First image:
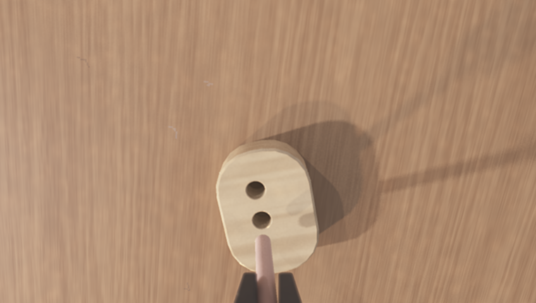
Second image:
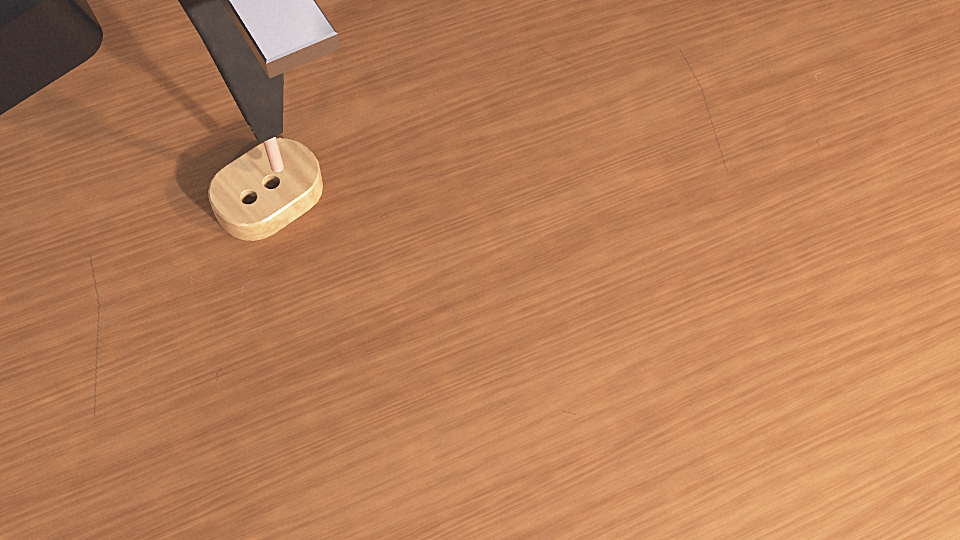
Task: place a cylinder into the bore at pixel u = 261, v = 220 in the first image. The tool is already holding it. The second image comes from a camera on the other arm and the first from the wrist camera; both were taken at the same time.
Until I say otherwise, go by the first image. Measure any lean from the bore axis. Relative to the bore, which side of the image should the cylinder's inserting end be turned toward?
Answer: Right
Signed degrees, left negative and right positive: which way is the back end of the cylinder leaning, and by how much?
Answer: +2.7°
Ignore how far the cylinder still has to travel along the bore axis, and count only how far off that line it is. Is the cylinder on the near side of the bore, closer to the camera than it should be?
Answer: No
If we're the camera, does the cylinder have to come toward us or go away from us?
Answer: toward us
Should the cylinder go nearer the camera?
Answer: Yes
